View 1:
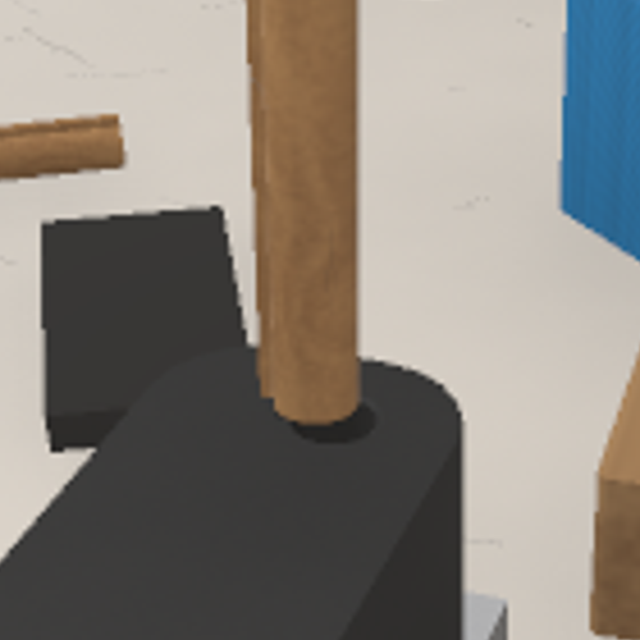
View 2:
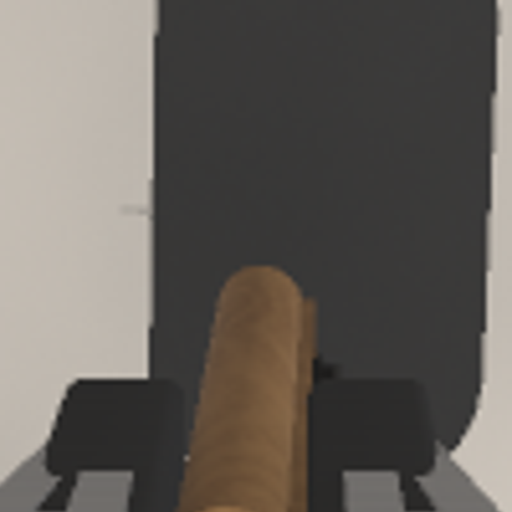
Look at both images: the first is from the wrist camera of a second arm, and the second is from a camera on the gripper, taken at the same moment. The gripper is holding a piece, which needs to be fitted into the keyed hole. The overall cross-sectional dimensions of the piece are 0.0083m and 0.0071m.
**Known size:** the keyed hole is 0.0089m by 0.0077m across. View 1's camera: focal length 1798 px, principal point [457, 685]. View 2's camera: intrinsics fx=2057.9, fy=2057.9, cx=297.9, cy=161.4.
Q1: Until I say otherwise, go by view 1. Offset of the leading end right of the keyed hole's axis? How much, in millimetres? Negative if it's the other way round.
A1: -1.6
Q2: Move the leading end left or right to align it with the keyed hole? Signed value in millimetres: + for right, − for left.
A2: +1.6
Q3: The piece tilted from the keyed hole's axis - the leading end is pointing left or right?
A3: Left
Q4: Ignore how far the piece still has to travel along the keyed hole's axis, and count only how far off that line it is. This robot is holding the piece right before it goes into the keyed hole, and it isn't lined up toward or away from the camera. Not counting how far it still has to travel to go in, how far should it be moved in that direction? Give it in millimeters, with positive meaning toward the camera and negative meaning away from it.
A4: -8.2 mm
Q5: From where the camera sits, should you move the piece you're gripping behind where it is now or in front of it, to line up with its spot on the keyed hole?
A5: Behind
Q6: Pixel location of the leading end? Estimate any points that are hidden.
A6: [315, 401]
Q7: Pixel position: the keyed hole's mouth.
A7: [334, 417]
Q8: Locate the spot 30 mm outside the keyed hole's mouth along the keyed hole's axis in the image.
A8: [316, 95]
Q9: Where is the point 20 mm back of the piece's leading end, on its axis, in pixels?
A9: [312, 172]
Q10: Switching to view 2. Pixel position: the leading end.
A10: [260, 306]
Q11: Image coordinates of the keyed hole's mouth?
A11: [279, 379]
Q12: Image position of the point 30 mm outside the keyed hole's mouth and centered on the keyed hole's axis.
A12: [276, 481]
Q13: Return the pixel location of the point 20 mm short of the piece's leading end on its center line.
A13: [250, 381]
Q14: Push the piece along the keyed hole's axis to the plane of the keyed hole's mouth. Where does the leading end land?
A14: [261, 288]
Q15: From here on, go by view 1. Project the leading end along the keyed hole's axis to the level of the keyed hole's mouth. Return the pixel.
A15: [320, 470]
